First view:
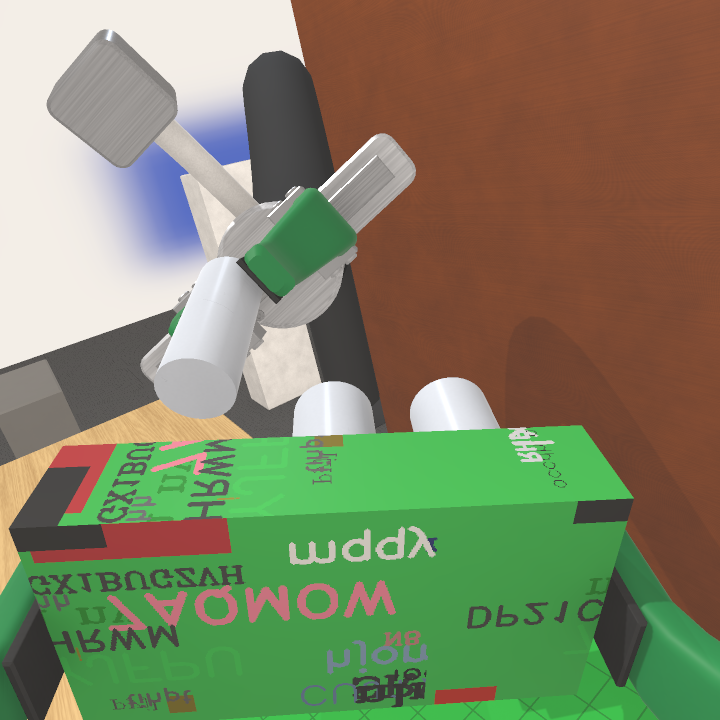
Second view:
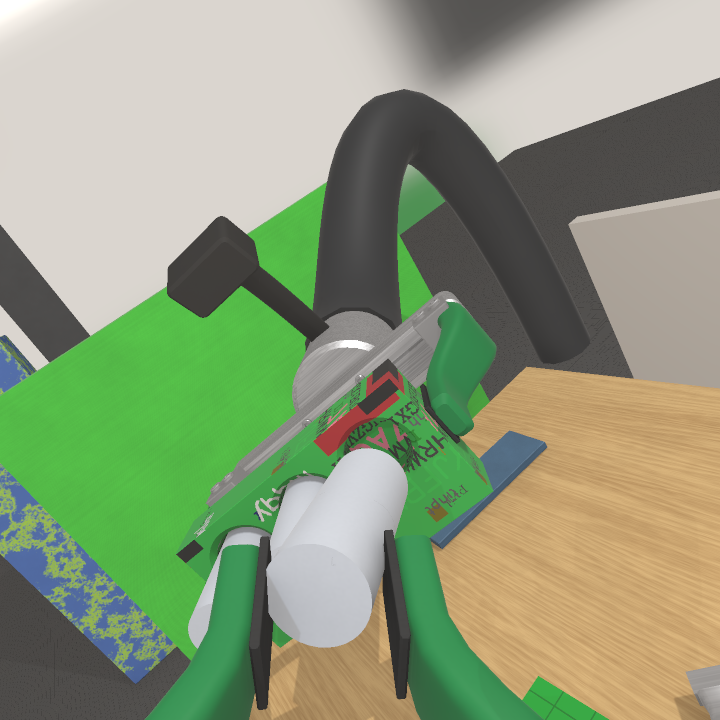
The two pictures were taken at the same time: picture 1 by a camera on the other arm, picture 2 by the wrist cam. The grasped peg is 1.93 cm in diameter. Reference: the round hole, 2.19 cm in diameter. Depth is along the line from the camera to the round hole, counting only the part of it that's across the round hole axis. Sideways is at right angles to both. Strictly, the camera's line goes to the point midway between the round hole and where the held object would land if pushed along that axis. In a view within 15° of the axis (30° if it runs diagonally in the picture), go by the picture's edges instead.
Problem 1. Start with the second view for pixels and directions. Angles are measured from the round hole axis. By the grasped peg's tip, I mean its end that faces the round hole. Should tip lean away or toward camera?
toward
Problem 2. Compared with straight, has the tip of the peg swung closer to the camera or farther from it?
farther
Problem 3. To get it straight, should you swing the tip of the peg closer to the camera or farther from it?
closer
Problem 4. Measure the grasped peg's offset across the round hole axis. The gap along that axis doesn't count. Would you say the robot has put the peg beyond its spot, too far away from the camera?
No
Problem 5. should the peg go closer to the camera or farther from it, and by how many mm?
farther from the camera, 8.5 mm
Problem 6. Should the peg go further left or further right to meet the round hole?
right
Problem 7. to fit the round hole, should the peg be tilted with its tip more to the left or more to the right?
left
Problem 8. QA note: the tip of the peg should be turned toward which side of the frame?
Left
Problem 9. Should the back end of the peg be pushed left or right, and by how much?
Right, 10°
